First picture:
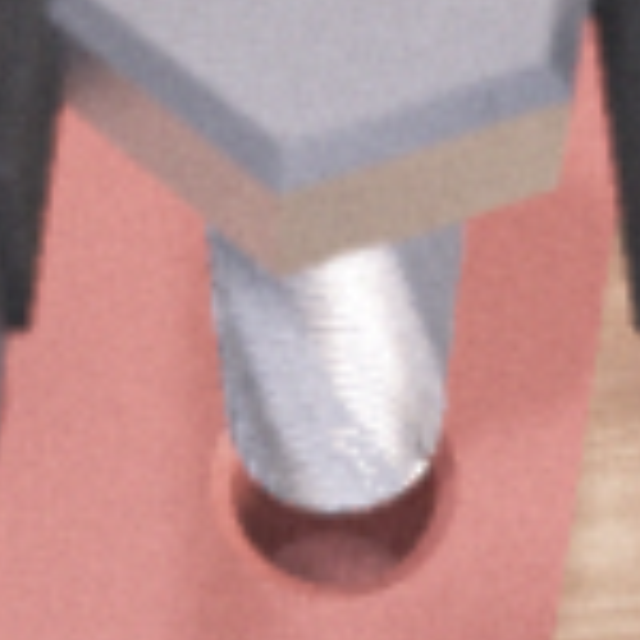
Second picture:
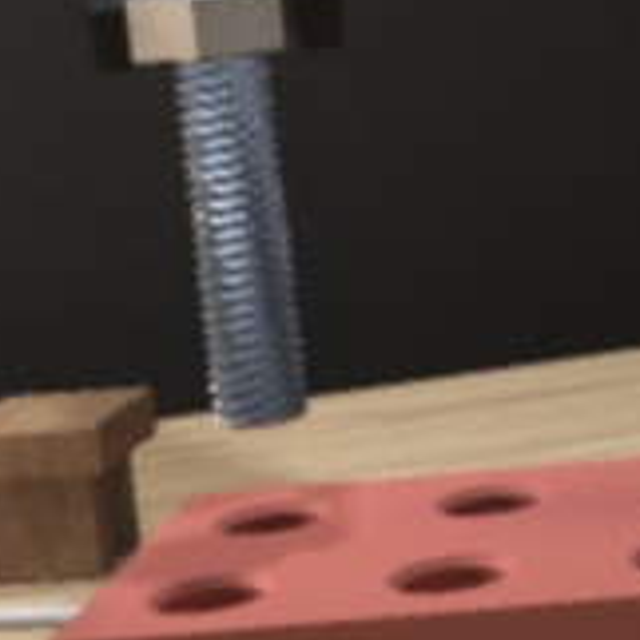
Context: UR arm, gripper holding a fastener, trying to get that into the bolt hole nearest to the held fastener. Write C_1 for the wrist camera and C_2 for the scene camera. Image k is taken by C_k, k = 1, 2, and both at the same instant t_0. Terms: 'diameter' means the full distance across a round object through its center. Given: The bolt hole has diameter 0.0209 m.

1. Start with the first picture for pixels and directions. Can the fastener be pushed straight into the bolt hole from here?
Yes. It's lined up and straight, so guide it straight in.
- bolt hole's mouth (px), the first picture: (334,482)
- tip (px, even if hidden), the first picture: (334,417)
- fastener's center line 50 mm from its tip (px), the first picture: (334,202)
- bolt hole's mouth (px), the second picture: (273,517)
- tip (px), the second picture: (262,419)
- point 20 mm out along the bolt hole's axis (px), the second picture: (262,424)
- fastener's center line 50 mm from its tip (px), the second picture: (235,184)
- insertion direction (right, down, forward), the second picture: [0.09, 0.99, 0.10]
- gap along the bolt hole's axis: 21.2 mm
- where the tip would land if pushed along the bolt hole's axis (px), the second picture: (273,517)
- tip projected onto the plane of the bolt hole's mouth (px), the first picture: (334,484)
